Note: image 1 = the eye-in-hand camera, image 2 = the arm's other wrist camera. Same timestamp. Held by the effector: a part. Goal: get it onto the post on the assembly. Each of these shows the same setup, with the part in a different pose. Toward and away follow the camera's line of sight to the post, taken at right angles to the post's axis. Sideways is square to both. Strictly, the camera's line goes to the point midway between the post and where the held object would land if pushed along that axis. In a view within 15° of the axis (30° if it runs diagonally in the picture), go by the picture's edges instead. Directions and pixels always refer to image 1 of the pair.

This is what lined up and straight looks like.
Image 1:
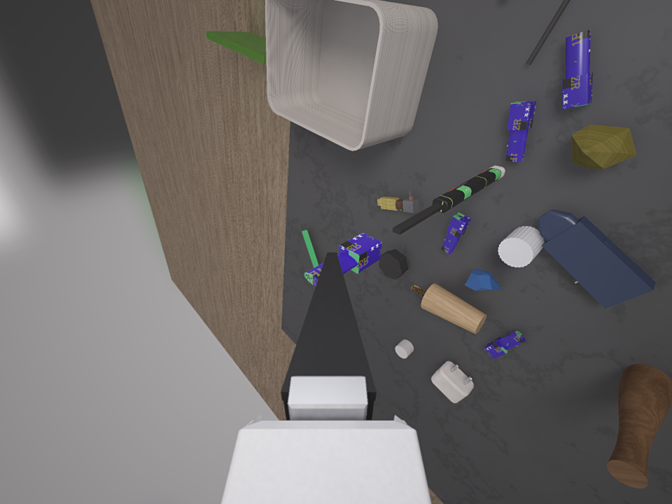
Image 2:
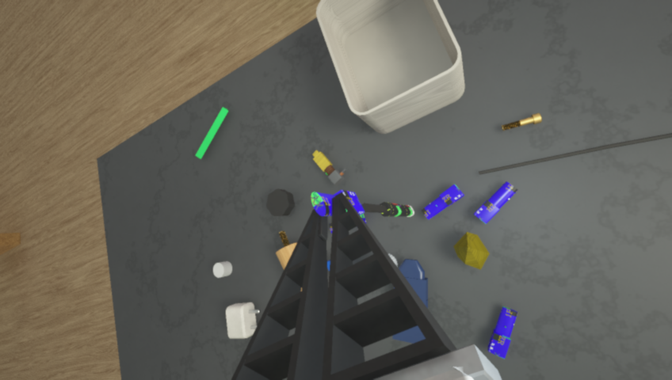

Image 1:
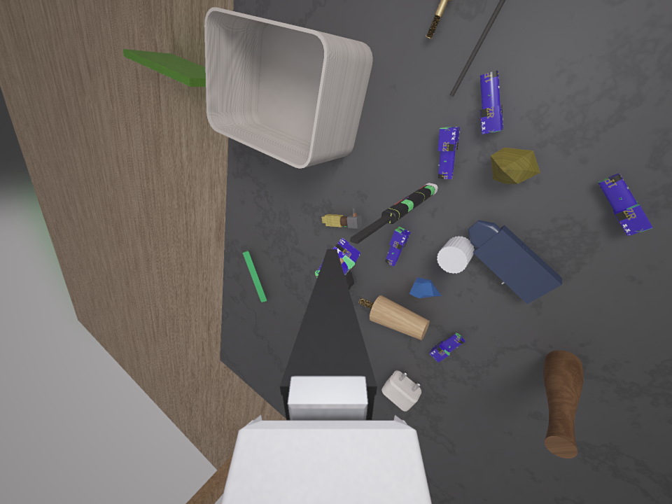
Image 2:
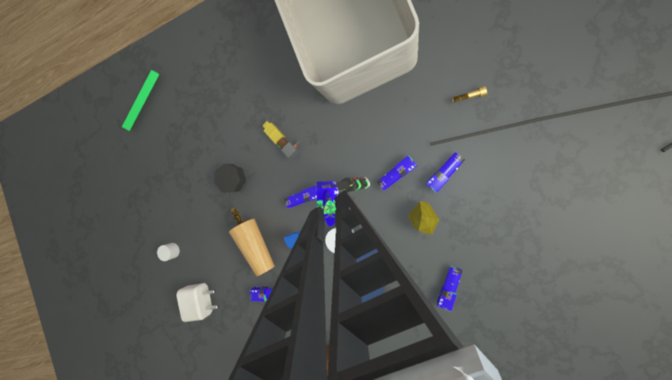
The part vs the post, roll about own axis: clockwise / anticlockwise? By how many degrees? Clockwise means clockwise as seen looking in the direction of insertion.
Clockwise, 30 deg
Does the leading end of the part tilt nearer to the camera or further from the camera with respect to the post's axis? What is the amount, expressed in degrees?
Further, 20 deg
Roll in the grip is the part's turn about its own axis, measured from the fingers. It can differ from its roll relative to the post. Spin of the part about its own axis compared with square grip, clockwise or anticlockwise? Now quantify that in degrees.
Clockwise, 34 deg
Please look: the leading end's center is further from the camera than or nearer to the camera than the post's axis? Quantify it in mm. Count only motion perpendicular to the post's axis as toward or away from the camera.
Nearer, 0.5 mm
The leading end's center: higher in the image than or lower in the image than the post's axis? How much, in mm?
Lower, 2.8 mm
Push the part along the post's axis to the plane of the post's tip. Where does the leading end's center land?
(357, 244)
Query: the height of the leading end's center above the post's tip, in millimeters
13.1 mm

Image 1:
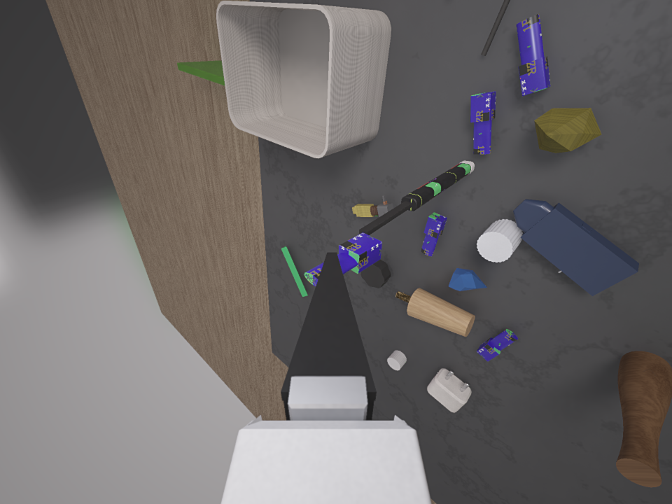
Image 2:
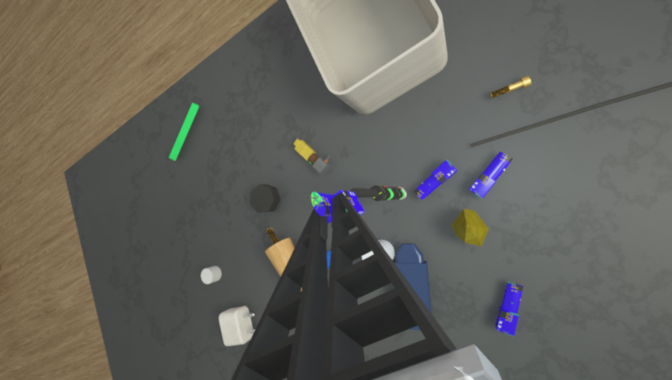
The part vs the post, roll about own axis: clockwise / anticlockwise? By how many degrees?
Clockwise, 5 deg
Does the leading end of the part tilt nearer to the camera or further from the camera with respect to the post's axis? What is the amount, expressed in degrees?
Nearer, 3 deg
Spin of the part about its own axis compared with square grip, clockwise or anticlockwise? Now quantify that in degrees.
0 deg
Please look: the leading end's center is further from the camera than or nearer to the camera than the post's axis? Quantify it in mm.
Nearer, 0.5 mm
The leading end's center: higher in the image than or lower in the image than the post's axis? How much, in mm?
Lower, 8.2 mm
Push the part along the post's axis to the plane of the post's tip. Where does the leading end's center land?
(372, 245)
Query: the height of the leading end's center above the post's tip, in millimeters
0.7 mm

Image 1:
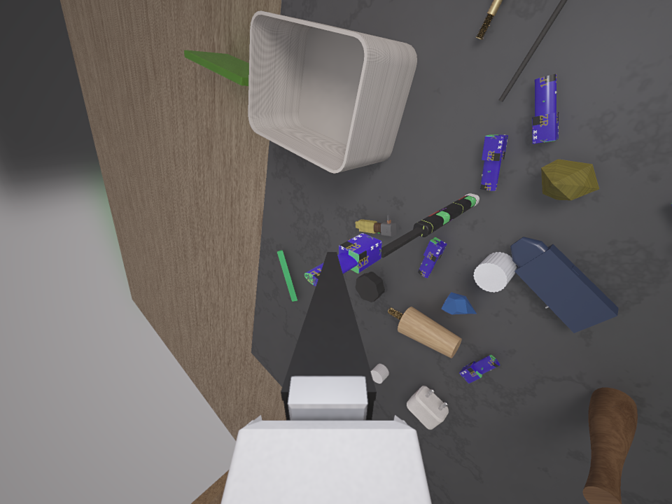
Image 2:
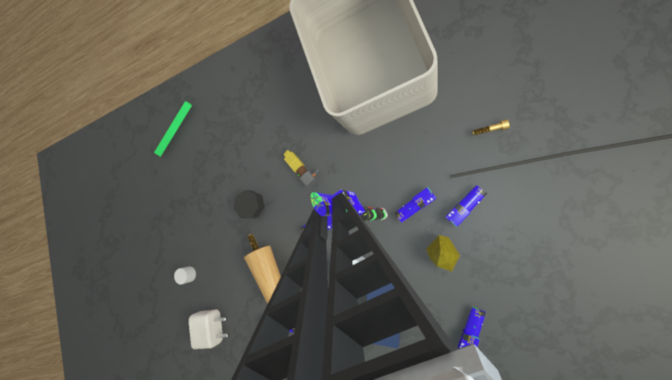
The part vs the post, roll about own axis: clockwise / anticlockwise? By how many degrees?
Anticlockwise, 3 deg
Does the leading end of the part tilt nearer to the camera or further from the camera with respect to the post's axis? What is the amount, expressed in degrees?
Nearer, 6 deg
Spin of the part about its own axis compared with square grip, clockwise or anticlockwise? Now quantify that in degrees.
Anticlockwise, 3 deg
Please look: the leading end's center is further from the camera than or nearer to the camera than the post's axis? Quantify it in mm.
Nearer, 7.1 mm
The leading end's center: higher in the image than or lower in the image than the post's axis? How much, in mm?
Higher, 6.4 mm
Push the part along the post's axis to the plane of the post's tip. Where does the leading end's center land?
(382, 239)
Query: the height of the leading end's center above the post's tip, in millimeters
10.8 mm

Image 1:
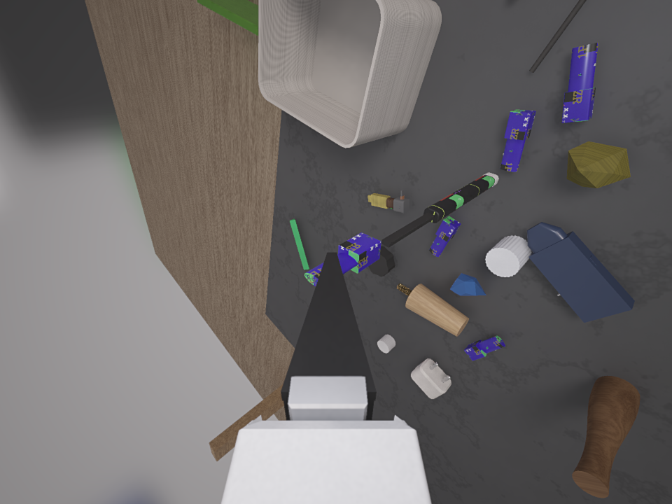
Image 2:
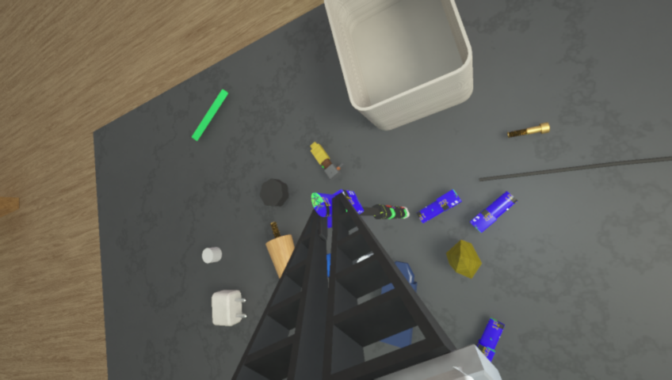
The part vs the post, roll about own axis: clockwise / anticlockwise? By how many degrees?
Anticlockwise, 5 deg
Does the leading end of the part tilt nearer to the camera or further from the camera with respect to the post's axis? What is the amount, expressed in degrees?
Further, 1 deg
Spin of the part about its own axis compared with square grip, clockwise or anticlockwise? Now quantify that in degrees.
0 deg
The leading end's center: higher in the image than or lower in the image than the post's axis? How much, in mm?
Higher, 3.4 mm
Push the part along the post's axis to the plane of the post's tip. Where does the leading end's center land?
(383, 237)
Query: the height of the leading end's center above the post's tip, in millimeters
11.6 mm
